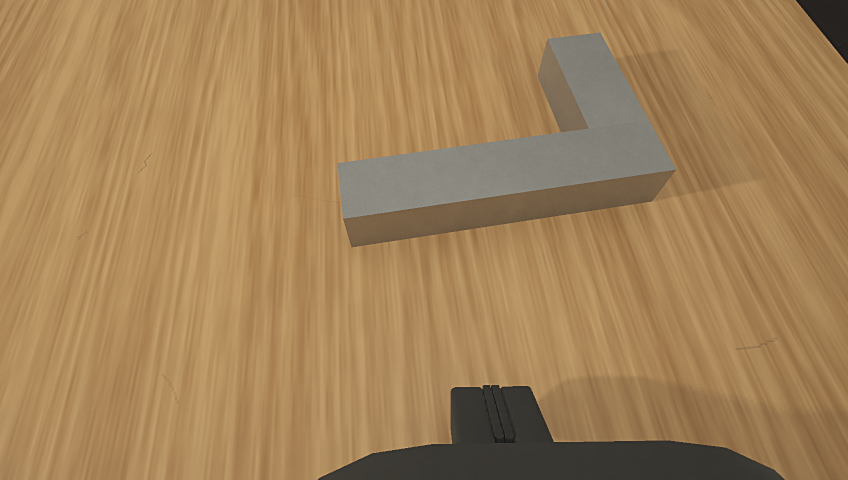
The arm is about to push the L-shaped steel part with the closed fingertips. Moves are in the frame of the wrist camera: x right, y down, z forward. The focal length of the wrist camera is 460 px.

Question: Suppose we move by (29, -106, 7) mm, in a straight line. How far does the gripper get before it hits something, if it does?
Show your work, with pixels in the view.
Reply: Path of the gripper's tip: (490, 407) to (591, 17)
Height above the table: 12 mm to 58 mm
Nothing is in the way.
Answer: All the way
